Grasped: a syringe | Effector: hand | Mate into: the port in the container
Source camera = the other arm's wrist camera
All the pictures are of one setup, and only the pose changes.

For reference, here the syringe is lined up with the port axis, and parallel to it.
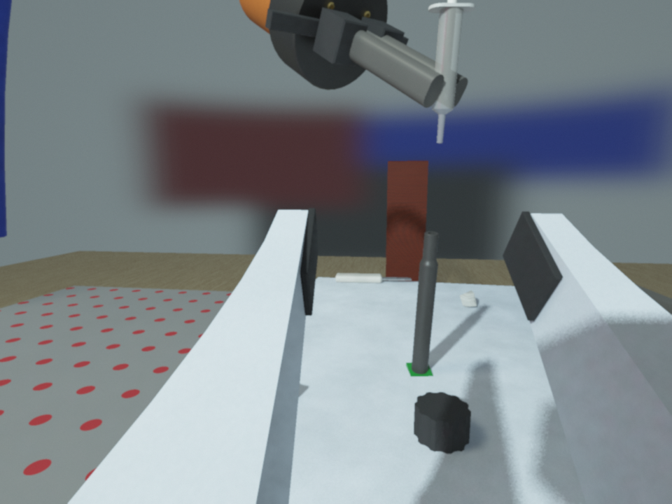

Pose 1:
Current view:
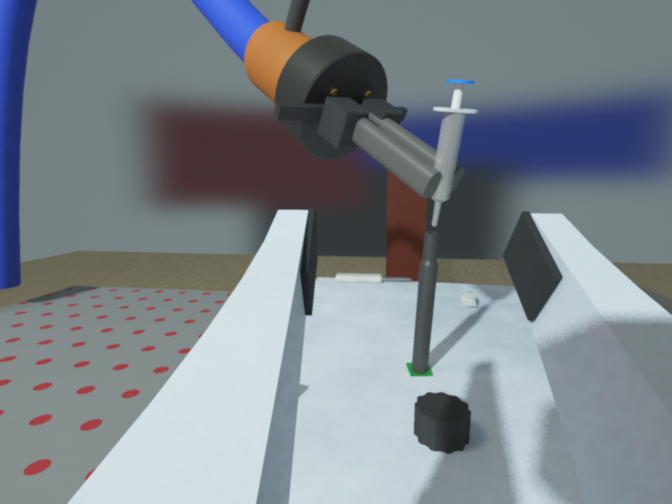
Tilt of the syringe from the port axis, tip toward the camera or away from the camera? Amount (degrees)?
4 degrees away
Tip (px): (434, 225)
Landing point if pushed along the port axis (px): (433, 233)
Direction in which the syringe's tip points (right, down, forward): [-0.06, 0.91, 0.42]
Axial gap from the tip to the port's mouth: 5.6 mm

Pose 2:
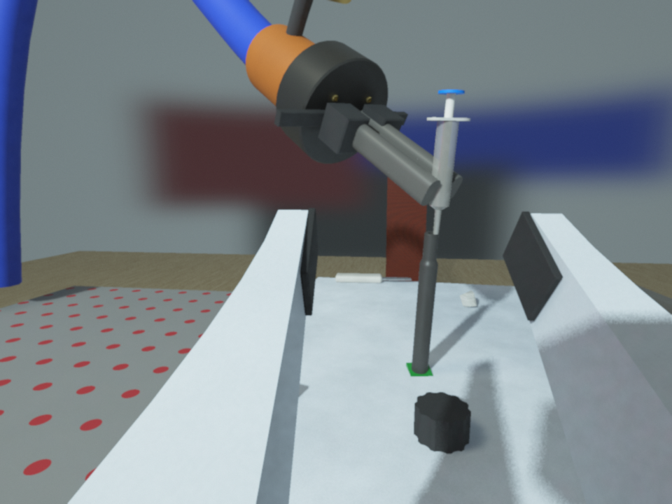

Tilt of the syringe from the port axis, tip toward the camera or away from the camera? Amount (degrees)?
1 degree toward
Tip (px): (435, 233)
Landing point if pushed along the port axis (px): (435, 234)
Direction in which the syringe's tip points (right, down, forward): [-0.02, 0.95, 0.32]
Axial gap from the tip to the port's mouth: 0.2 mm

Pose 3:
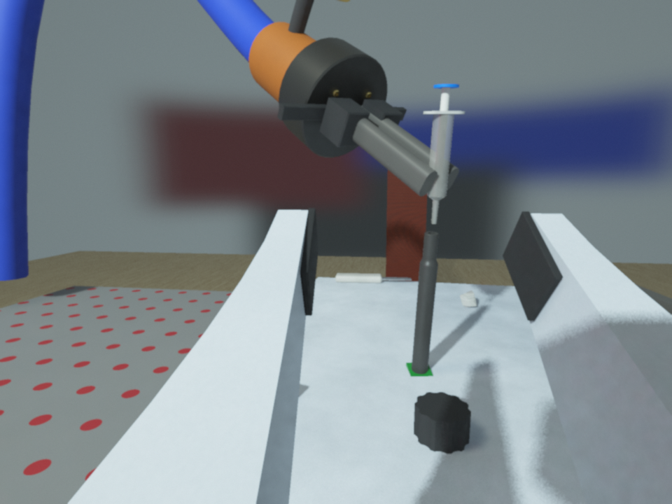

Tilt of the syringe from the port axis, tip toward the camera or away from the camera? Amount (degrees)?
0 degrees
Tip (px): (433, 223)
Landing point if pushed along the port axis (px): (433, 229)
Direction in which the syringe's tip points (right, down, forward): [0.00, 0.94, 0.33]
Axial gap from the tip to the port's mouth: 4.2 mm

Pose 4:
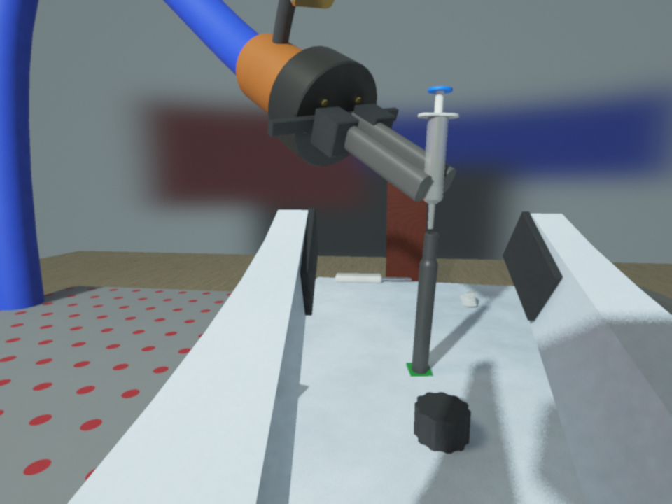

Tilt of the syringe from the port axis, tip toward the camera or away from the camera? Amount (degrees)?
8 degrees toward
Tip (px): (430, 228)
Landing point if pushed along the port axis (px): (430, 232)
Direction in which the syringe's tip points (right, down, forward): [-0.02, 0.98, 0.20]
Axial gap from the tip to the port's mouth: 3.0 mm

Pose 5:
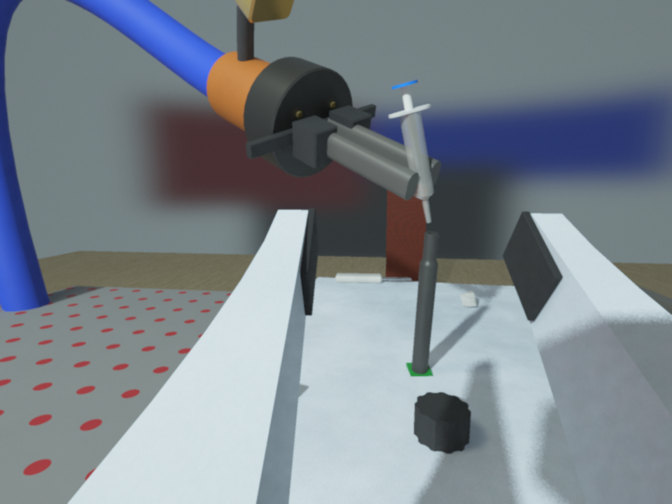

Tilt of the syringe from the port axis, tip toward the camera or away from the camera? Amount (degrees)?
6 degrees away
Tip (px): (428, 221)
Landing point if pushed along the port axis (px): (428, 232)
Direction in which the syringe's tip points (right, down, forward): [0.25, 0.90, 0.36]
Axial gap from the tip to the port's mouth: 7.2 mm

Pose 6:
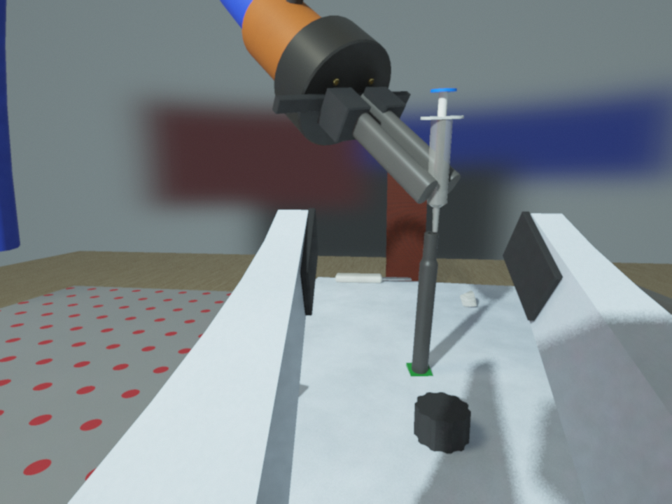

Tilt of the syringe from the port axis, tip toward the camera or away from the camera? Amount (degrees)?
1 degree away
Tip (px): (434, 231)
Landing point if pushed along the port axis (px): (434, 233)
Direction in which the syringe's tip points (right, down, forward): [0.03, 0.94, 0.34]
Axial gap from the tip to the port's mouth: 1.2 mm

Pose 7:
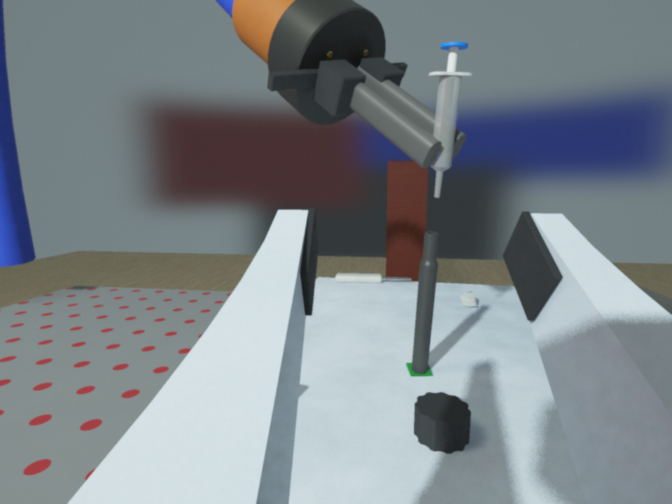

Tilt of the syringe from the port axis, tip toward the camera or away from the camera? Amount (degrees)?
2 degrees toward
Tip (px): (436, 197)
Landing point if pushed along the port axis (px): (433, 233)
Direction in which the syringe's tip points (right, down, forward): [-0.03, 0.95, 0.31]
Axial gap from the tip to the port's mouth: 24.5 mm
